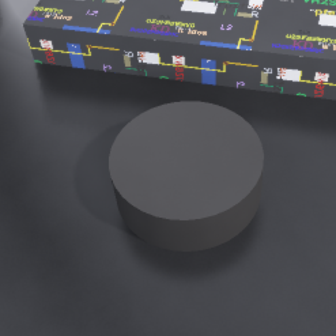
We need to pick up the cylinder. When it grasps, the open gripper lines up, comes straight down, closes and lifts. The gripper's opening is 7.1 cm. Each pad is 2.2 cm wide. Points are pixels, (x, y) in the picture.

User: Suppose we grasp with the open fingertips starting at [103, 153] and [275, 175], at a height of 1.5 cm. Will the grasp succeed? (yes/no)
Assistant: yes
